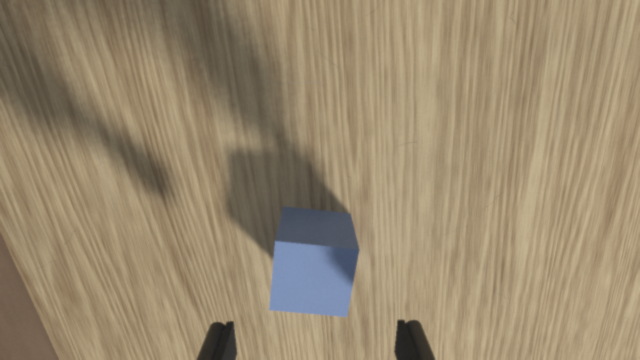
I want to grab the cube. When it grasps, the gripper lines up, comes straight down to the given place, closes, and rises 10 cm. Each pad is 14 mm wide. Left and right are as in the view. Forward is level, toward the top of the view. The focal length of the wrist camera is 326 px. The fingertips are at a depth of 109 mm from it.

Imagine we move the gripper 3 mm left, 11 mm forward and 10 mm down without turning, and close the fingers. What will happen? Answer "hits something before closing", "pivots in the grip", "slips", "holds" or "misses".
misses

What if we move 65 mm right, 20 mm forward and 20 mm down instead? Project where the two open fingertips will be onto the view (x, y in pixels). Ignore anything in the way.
(419, 250) and (561, 249)

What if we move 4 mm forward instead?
(235, 327) and (396, 326)
